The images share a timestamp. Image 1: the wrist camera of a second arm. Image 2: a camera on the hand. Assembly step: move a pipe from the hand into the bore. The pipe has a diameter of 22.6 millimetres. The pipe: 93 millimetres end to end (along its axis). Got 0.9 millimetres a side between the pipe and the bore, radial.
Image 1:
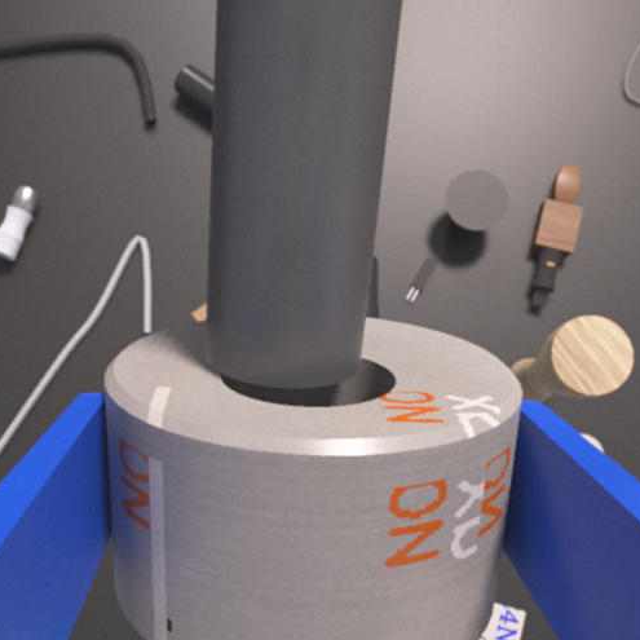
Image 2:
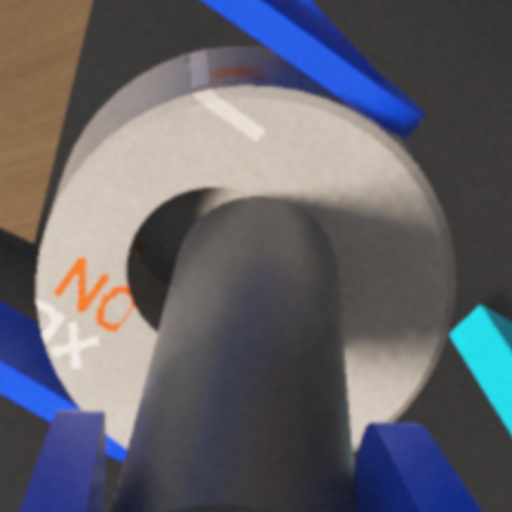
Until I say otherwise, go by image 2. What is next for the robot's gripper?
Tilt the pipe's tail end 4.3° to the right, pivoting on its leading end. Move the pipe 6 mm to the left and 1 mm toward the viewer. Then push it straight in.
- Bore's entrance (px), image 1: (307,375)
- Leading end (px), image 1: (282,357)
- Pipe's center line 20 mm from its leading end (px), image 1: (292,220)
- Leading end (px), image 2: (256,274)
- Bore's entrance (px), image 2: (212,271)
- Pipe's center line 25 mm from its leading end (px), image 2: (250,336)
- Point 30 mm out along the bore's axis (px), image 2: (217,346)
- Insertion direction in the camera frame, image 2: [0.06, -0.38, 0.92]
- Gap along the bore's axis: 1 mm
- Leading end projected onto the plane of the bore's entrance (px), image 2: (256,271)
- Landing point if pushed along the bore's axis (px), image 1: (282,363)
